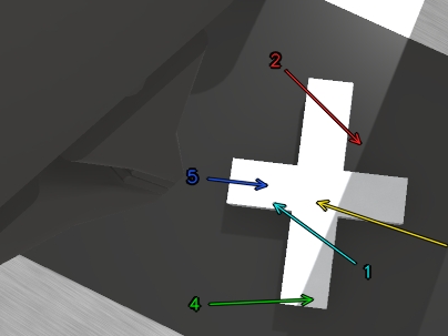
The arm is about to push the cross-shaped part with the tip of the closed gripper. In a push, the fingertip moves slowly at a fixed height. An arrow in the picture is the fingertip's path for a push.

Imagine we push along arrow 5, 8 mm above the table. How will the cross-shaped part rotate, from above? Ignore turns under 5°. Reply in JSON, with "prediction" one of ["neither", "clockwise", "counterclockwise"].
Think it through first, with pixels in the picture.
The push goes from [208, 178] to [265, 185].
In the picture, it goes mostly right.
The center of mass is at [318, 192].
The push's line passes through the center of mass.
Pushing right, through the center of mass, slides it with almost no turn.
Answer: {"prediction": "neither"}
